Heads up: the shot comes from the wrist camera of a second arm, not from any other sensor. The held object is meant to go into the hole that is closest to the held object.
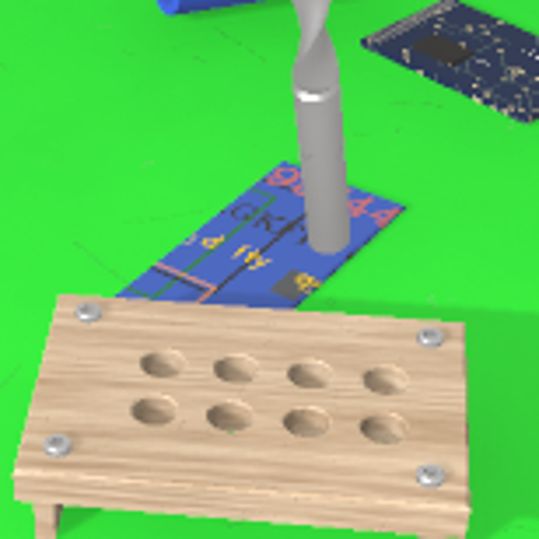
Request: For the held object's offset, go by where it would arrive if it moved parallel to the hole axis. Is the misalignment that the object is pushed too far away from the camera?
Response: Yes
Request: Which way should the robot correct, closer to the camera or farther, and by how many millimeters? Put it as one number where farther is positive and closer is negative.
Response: -4 mm
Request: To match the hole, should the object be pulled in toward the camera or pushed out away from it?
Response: Pulled in
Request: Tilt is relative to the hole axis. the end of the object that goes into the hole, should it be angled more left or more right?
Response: left
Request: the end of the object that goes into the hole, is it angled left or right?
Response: right
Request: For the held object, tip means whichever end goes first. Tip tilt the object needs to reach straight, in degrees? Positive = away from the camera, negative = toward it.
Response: -14°
